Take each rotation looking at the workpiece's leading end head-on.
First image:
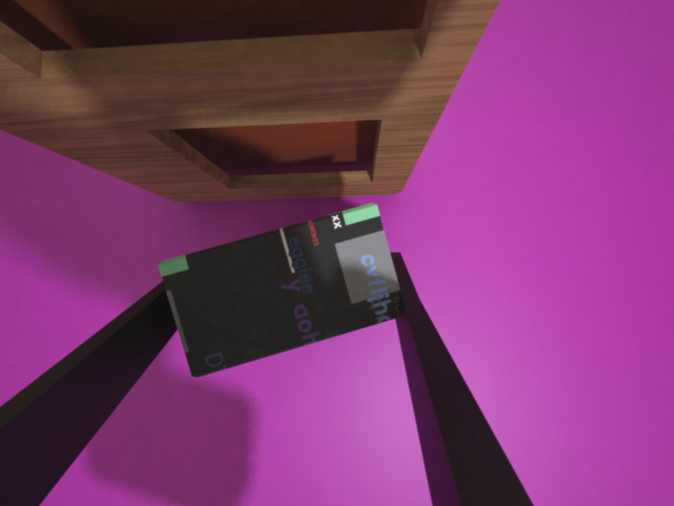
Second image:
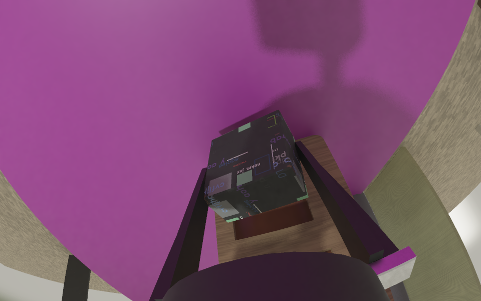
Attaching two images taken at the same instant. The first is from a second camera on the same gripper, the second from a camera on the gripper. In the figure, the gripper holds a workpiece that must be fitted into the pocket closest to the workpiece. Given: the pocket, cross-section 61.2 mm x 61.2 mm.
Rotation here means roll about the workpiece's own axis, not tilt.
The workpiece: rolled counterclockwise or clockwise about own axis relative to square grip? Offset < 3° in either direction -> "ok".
counterclockwise
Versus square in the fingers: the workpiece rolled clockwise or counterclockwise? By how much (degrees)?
counterclockwise, 7°
